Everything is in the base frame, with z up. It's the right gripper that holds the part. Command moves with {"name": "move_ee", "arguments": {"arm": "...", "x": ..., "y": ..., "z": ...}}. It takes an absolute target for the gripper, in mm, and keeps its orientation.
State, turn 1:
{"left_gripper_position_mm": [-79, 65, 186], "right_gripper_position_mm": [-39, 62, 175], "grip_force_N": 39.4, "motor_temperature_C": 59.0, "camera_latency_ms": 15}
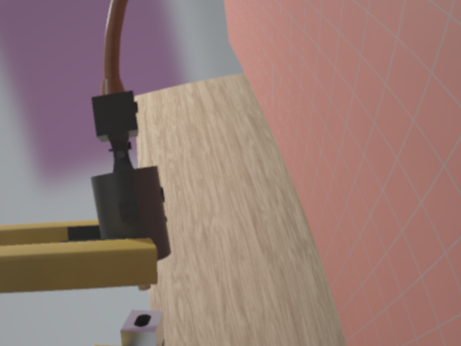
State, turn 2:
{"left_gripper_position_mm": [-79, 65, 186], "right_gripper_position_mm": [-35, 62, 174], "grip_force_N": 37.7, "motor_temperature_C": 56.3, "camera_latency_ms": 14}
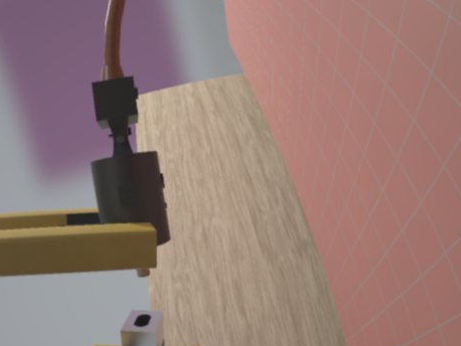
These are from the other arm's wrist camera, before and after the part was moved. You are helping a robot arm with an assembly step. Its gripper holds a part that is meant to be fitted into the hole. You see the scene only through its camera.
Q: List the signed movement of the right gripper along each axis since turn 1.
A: [4, 0, -1]
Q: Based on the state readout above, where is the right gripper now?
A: [-35, 62, 174]
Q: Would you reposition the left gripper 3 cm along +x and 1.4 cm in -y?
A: {"name": "move_ee", "arguments": {"arm": "left", "x": -49, "y": 51, "z": 186}}
